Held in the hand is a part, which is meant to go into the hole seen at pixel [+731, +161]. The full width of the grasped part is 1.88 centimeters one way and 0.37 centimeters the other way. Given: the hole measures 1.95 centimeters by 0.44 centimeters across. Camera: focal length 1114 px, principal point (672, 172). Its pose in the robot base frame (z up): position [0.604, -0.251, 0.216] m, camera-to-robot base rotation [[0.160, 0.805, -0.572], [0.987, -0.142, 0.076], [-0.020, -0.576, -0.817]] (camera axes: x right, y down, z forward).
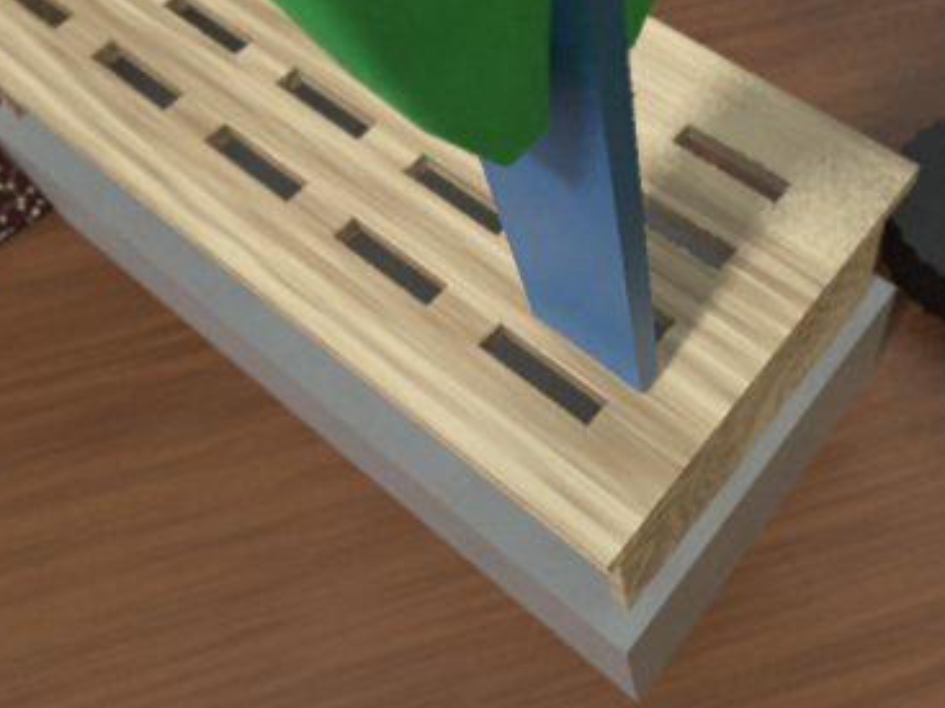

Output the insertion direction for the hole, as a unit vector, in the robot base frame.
[0.00, 0.00, -1.00]
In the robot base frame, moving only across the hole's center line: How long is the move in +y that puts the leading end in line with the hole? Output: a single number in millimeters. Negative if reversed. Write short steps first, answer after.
Move right ≈ 20.8 mm, along [0.12, 0.99, 0.00]
Move away from the camera ≈ 31.5 mm, along [-0.99, 0.12, 0.00]
y: 20.8 × 0.99 + 31.5 × 0.12 = 24.4 mm
Final answer: 24.4
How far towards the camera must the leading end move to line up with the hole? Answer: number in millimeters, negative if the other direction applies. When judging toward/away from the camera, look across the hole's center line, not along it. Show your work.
Leading end at (594, 343), hole at (731, 161)
Gap along the axis ≈ 3.0 mm
Pushed straight in, it lands at (596, 353)
Its miss has a component of 185.5 px towards the camera
Scale that way ≈ 5.89 px/mm
Offset = 185.5 / 5.89 = 31.5 mm
Final answer: -31.5
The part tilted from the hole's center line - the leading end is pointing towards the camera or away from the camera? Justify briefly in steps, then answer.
Leading end at (594, 343)
50 mm back along its center line: (553, 161)
If it were straight, that would be at (555, 115)
The difference has a component of 45.0 px towards the camera
At about 8.21 px/mm, that's 45.0 / 8.21 = 5.5 mm
Its top leans asin(5.5 / 50) = 6° that way, so its leading end points away from the camera
Final answer: Away
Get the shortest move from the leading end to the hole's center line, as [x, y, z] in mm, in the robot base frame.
[-28.8, 24.4, 0.0]
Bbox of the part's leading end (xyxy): [533, 294, 658, 394]
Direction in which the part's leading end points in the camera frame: [0.02, 0.48, 0.88]
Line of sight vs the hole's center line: 36 deg
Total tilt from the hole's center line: 6 deg
